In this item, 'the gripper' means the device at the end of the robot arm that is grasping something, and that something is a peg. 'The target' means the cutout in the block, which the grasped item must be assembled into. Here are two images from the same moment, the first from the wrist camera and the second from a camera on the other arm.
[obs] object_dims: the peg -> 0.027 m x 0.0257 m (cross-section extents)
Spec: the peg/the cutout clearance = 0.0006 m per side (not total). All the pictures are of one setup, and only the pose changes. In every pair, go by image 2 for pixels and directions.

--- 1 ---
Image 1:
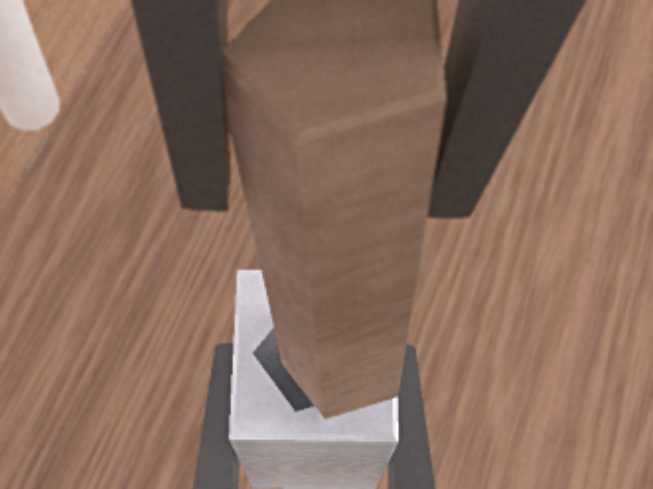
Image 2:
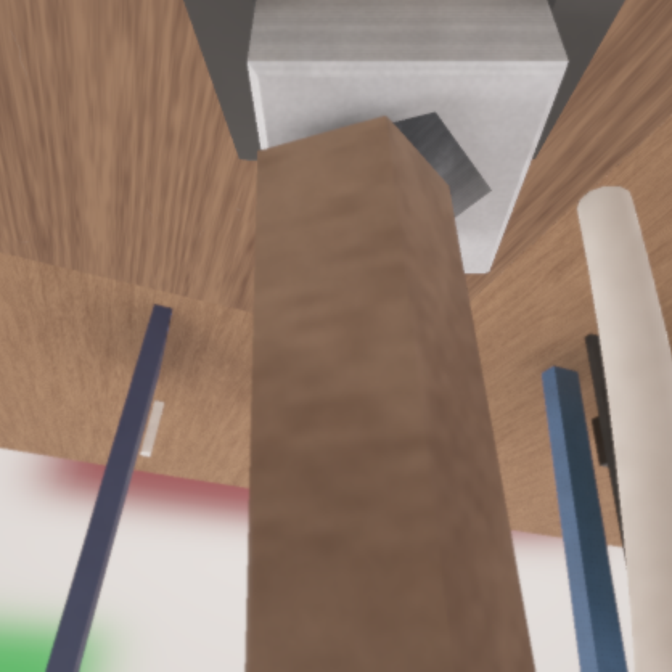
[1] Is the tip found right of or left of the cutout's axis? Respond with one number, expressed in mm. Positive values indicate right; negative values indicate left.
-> -6.2
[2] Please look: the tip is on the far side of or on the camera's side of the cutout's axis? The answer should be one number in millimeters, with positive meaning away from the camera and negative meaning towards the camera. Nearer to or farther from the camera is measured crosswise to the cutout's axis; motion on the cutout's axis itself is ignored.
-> -4.1
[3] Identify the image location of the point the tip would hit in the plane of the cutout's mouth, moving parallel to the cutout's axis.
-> (347, 172)

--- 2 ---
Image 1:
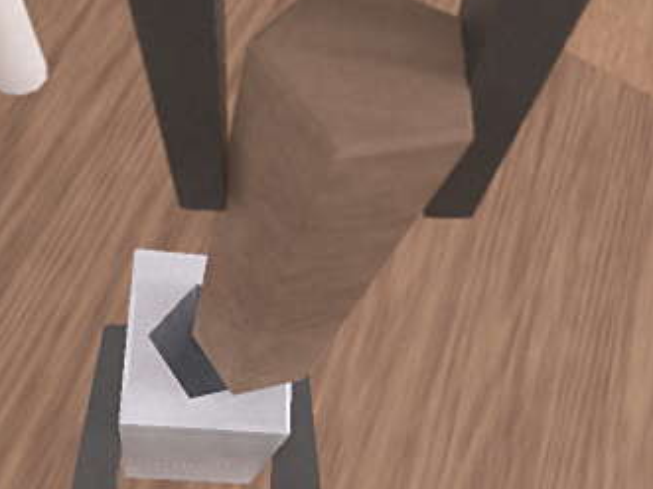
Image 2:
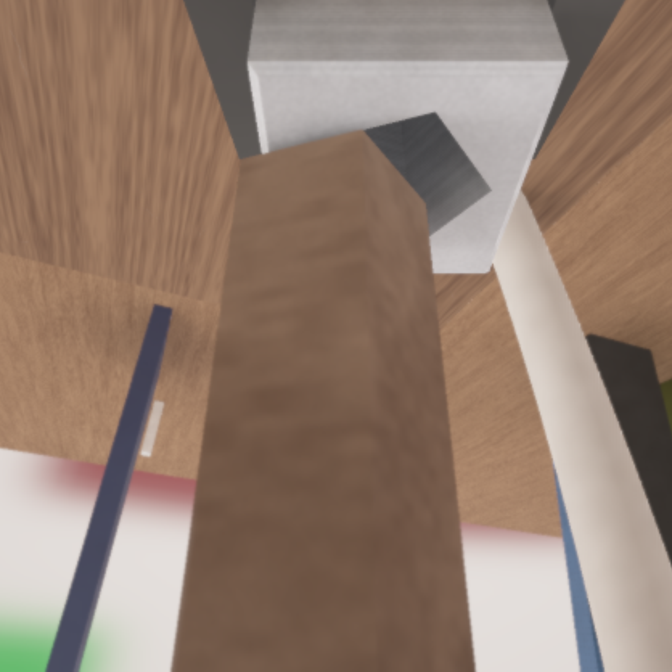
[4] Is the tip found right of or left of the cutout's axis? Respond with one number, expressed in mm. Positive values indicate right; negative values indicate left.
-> -9.2
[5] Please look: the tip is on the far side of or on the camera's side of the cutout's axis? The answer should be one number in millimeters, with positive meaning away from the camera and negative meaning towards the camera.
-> -0.5
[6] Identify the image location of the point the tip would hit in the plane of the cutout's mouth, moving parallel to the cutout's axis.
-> (328, 189)

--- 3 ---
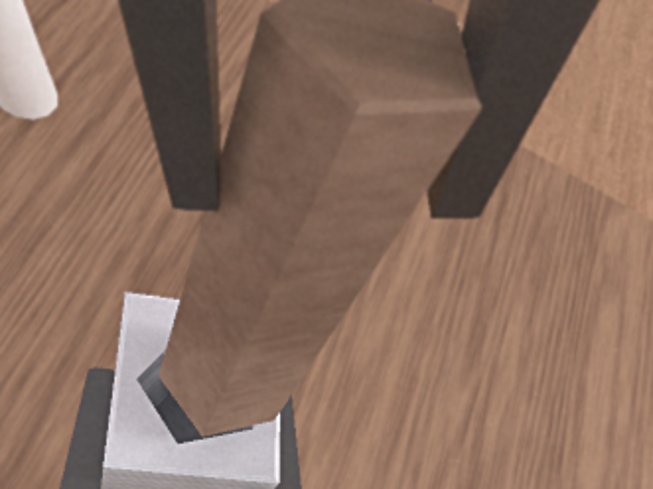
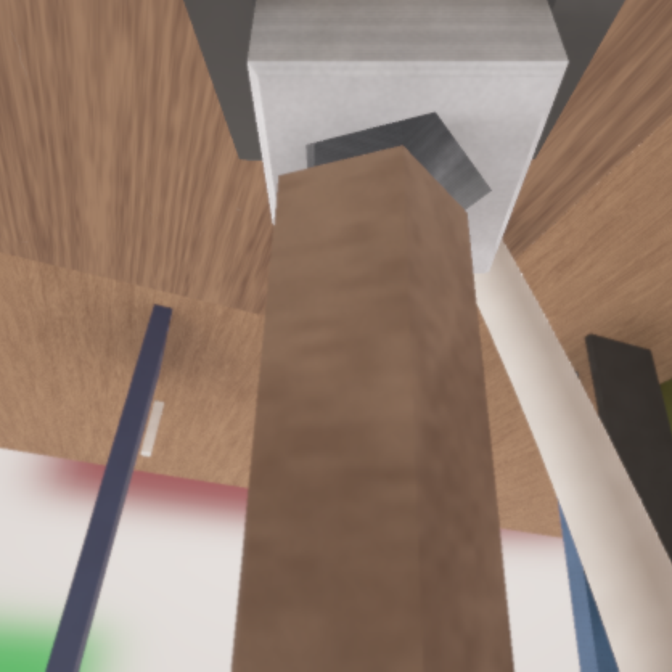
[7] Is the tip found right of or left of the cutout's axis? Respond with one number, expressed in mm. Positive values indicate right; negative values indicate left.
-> -3.6
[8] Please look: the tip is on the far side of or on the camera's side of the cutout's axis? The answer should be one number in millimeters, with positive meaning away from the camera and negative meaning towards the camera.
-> -0.9
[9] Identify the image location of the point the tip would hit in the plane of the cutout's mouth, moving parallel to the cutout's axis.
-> (366, 187)

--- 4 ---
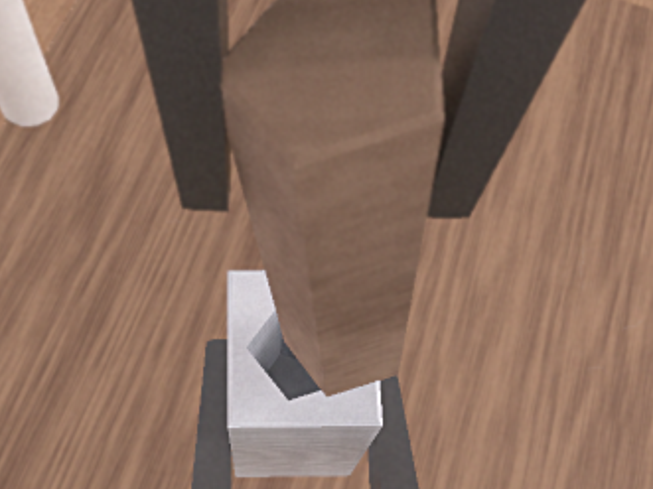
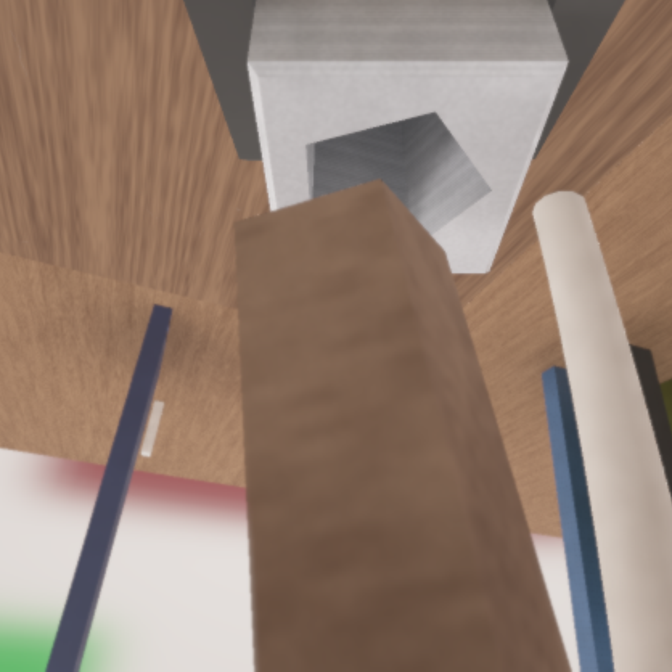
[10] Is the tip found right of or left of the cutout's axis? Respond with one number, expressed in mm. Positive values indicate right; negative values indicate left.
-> -7.9
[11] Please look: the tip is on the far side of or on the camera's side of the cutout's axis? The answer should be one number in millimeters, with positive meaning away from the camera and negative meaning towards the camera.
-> -5.4
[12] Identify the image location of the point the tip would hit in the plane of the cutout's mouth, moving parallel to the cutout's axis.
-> (334, 165)

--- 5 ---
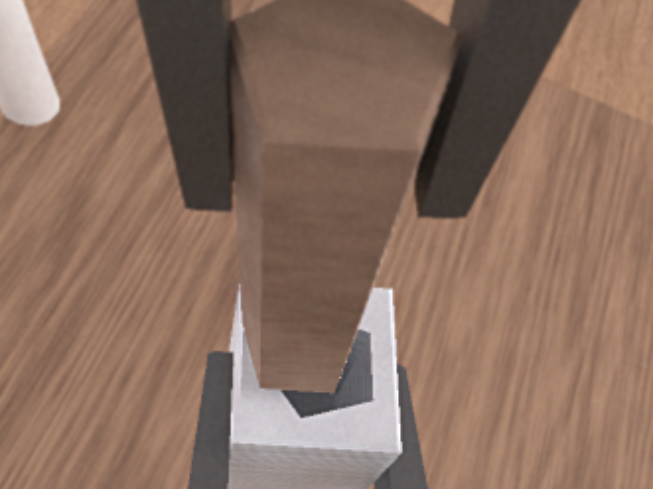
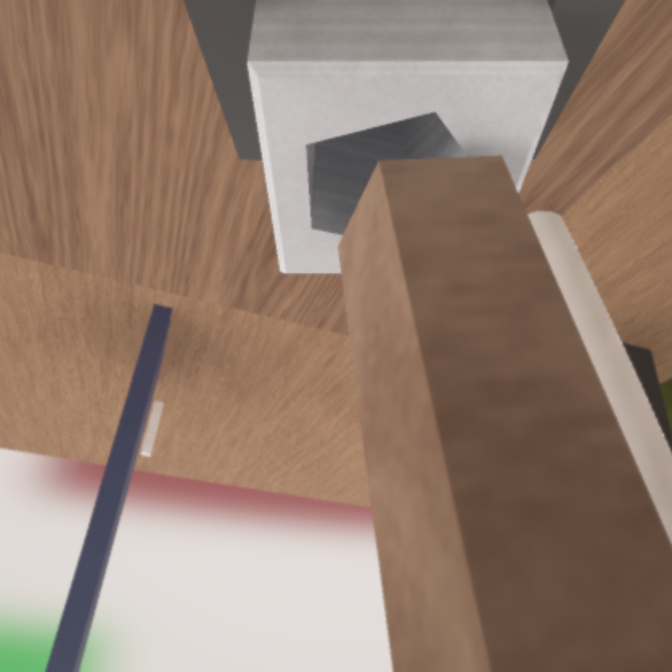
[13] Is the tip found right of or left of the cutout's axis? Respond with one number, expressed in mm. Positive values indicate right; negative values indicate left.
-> 5.0
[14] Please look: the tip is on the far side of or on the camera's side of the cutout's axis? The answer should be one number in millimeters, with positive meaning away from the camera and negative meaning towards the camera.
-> 3.8
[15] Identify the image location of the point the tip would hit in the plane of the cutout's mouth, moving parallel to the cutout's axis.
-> (425, 203)

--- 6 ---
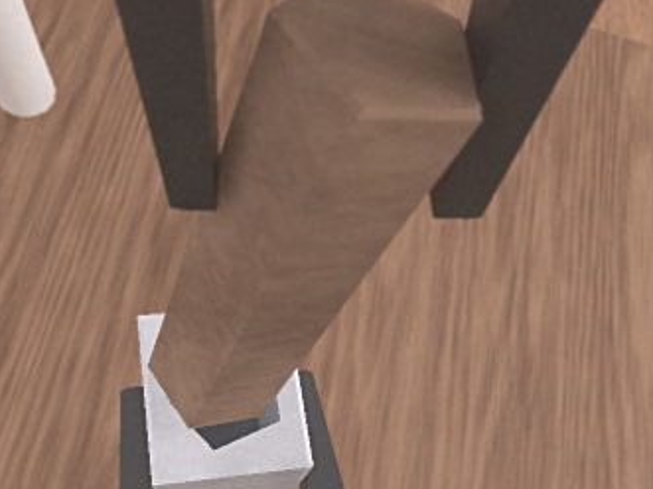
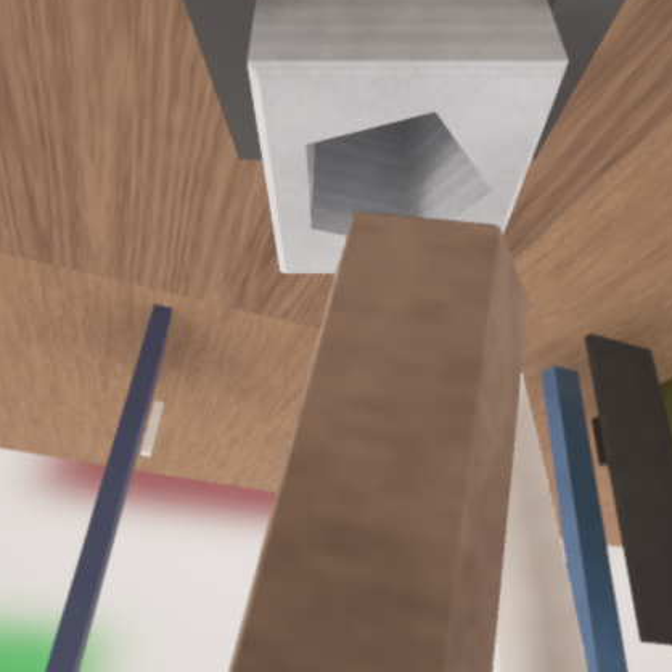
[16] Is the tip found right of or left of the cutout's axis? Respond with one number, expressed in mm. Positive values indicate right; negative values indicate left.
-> 4.3
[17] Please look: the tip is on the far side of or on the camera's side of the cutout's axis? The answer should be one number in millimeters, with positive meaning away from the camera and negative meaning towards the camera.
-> -0.2
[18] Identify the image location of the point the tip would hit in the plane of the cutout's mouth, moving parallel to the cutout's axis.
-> (419, 186)
